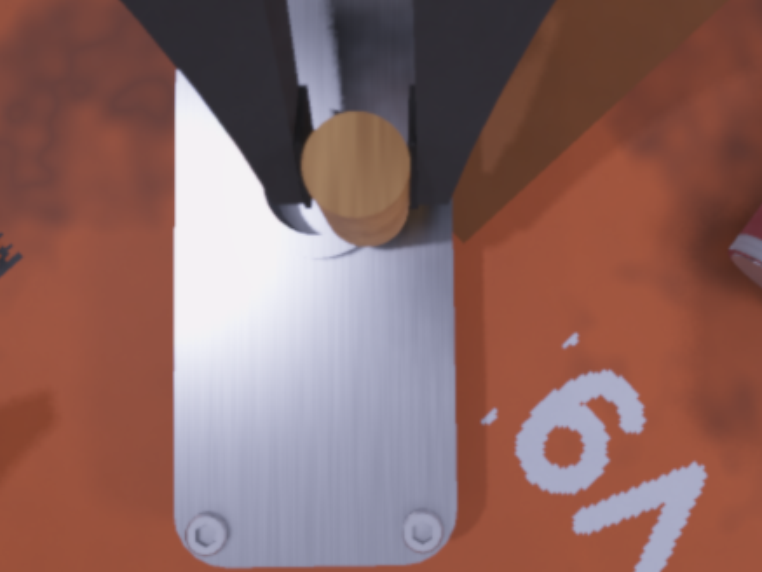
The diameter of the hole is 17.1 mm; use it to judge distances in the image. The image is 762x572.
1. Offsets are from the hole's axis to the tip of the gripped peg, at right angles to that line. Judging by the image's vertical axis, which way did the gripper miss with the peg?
Down
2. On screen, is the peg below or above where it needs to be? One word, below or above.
below
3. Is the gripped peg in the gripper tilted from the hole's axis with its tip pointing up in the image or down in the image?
down
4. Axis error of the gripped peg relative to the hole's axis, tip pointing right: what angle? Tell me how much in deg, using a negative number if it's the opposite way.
-1.7
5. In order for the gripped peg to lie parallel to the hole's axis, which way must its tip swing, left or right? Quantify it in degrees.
right, 1.7 deg
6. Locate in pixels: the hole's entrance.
[315, 182]
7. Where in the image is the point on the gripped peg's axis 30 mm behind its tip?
[357, 171]
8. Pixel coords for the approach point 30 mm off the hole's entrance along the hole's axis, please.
[289, 164]
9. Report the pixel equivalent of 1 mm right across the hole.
6.2
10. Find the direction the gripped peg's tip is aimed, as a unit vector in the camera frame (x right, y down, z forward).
[-0.03, 0.16, 0.99]
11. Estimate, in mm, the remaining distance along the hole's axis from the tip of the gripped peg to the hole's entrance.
Can't tell exactly when looking along the axis: about 0 to 17 mm. A look from the side would help.
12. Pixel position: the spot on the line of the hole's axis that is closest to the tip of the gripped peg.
[312, 179]
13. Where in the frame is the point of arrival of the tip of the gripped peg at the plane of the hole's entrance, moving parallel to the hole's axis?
[367, 206]
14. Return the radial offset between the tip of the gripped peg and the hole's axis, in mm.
9.2 mm
